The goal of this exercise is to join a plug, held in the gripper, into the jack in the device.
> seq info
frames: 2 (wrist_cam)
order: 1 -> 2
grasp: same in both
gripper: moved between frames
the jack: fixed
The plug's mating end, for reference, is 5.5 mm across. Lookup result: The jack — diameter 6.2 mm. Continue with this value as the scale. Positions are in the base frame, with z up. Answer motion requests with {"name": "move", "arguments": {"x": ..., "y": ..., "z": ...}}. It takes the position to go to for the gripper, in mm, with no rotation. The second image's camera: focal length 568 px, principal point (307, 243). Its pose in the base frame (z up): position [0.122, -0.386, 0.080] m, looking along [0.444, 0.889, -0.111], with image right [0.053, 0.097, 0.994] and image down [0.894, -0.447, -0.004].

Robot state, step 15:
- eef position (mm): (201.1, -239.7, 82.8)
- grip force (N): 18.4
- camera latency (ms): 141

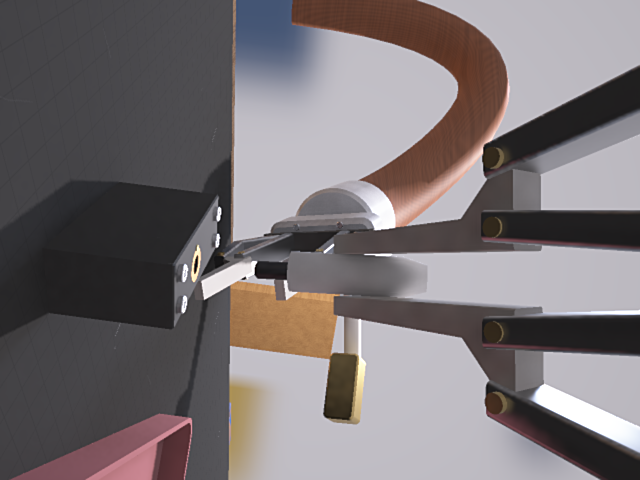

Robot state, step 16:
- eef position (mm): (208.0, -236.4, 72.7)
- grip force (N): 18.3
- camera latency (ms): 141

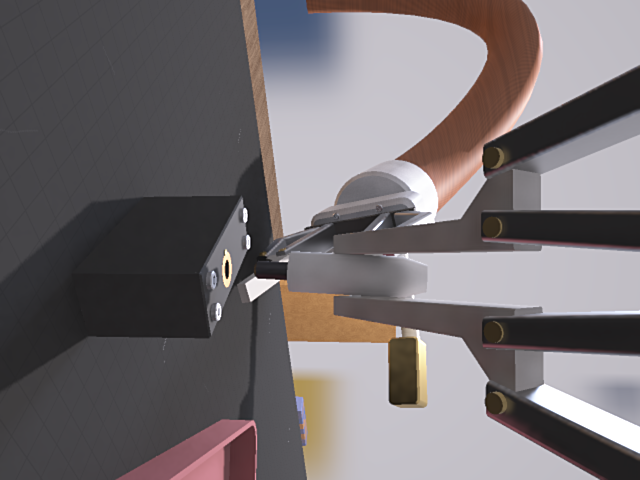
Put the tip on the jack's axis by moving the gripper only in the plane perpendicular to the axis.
{"name": "move", "arguments": {"x": 208.4, "y": -235.6, "z": 72.7}}
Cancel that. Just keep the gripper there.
{"name": "move", "arguments": {"x": 208.0, "y": -236.4, "z": 72.7}}
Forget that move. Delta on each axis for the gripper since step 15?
(6.9, 3.3, -10.1)
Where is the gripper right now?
(208.0, -236.4, 72.7)
